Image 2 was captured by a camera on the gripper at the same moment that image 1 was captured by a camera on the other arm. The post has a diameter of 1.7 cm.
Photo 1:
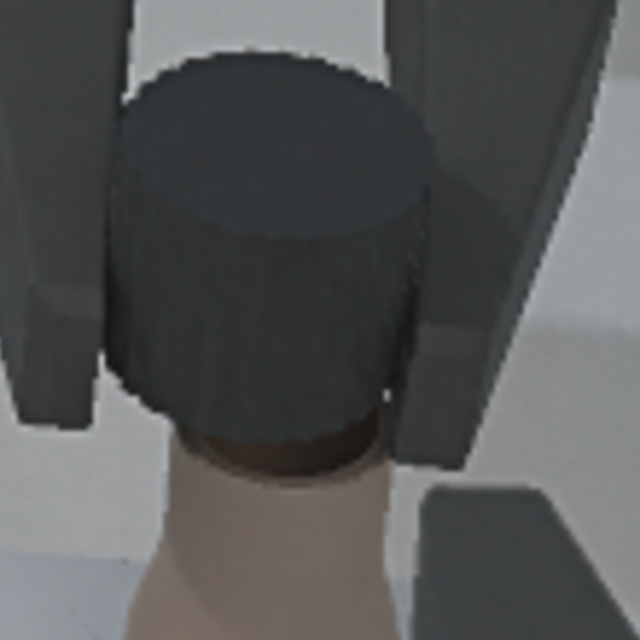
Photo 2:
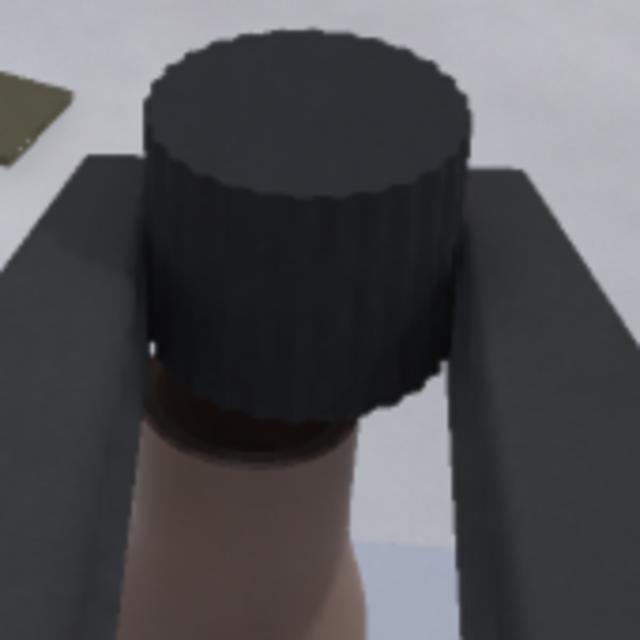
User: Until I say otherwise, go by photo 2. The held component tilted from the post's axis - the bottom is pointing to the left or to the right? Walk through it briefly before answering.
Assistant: Bottom at (299, 324)
10 mm back along its center line: (303, 210)
If it were straight, that would be at (309, 212)
The difference has a component of 6.2 px to the left
At about 14.21 px/mm, that's 6.2 / 14.21 = 0.4 mm
Its top leans asin(0.4 / 10) = 2° that way, so its bottom points to the right
Answer: Right
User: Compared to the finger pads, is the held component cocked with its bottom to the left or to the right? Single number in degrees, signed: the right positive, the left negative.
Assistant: 0
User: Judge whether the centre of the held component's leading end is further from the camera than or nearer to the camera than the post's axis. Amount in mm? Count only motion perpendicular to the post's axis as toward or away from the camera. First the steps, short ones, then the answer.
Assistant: Photo 2: bottom at (299, 324), post at (248, 390)
Photo 1: bottom at (247, 343), post at (285, 416)
Let g be the gap along the axis, d the offset away from photo 2's camera, and s the offset to the right in photo 2
s ≈ 3.3 mm
In photo 2 it looks 5.1 mm out along the axis: 0.77 g + 0.63 d - 0.01 s = 5.1
In photo 1 it looks 5.1 mm out along the axis: 0.77 g - 0.63 d - 0.01 s = 5.1
Solving: g = 6.7 mm, d = 0.0 mm
Answer: 0.0 mm
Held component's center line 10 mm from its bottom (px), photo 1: (263, 236)
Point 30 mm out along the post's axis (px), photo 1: (319, 84)
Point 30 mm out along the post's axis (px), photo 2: (275, 43)
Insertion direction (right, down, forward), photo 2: [-0.03, 0.84, 0.54]
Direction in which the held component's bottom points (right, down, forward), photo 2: [0.01, 0.85, 0.53]
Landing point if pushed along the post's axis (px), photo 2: (292, 394)
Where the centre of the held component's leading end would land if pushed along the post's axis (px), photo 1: (241, 412)
